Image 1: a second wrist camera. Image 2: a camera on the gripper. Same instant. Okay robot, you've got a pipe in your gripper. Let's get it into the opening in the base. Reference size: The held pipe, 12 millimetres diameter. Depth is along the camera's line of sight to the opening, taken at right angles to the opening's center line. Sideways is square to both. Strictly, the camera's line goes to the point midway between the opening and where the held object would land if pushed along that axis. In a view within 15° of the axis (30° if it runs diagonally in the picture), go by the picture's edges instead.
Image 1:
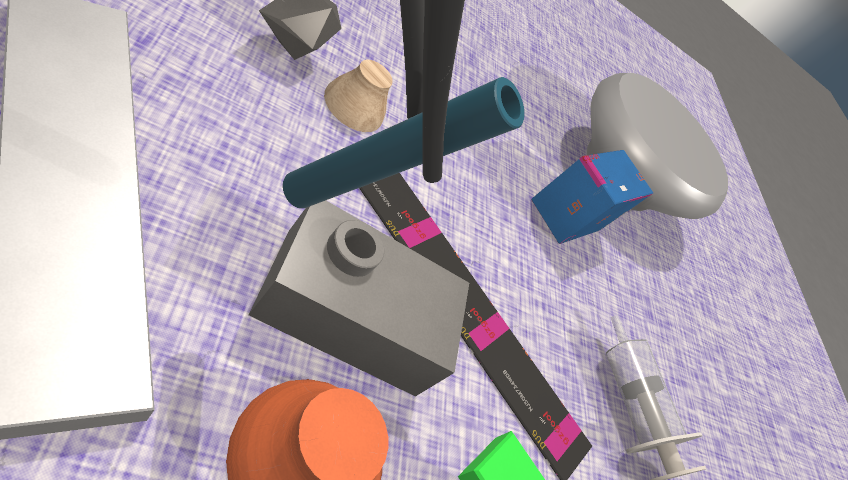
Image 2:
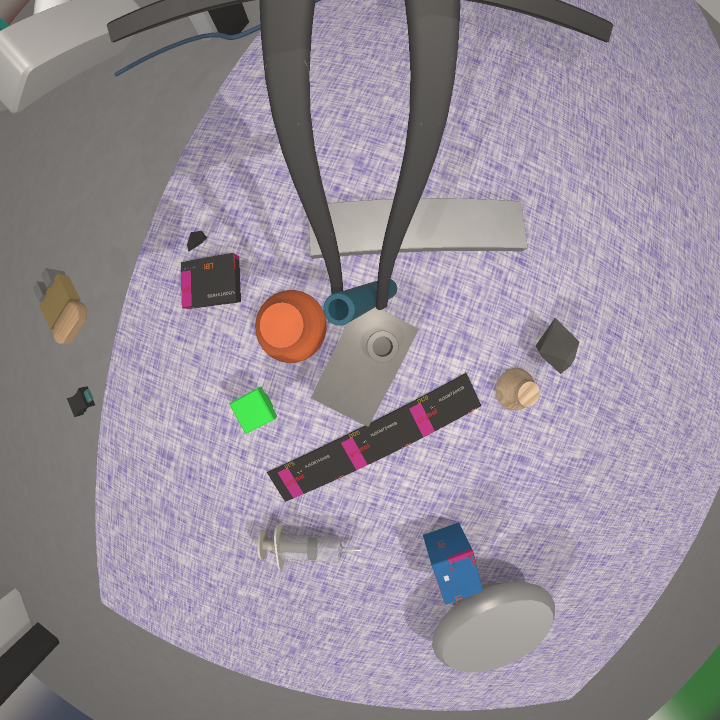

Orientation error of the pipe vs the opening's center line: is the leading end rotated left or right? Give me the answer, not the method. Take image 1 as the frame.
Left
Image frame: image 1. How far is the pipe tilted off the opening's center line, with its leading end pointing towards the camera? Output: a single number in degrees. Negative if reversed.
-5
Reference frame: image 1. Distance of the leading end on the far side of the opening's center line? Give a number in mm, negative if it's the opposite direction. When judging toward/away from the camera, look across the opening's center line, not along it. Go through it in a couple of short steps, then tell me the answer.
Leading end at [298, 189], opening at [360, 243]
Gap along the axis ≈ 24.0 mm
Pushed straight in, it lands at [271, 229]
Its miss has a component of 44.2 px towards the camera
Scale that way ≈ 2.15 px/mm
Offset = 44.2 / 2.15 = 20.6 mm
=> -20.6
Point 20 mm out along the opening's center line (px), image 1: [387, 214]
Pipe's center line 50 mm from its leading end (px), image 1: [417, 140]
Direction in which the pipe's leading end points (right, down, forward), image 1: [-0.75, 0.20, 0.64]
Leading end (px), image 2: [387, 288]
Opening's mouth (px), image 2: [382, 346]
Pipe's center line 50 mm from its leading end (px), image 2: [361, 299]
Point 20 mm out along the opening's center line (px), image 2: [384, 347]
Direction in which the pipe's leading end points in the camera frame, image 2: [0.30, -0.29, 0.91]
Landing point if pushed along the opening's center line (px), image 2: [384, 293]
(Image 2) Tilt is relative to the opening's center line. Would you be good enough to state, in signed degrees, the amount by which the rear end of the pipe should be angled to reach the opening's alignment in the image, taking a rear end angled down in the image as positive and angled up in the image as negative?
-13°
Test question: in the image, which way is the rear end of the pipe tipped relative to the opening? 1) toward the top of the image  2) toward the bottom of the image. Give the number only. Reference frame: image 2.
2
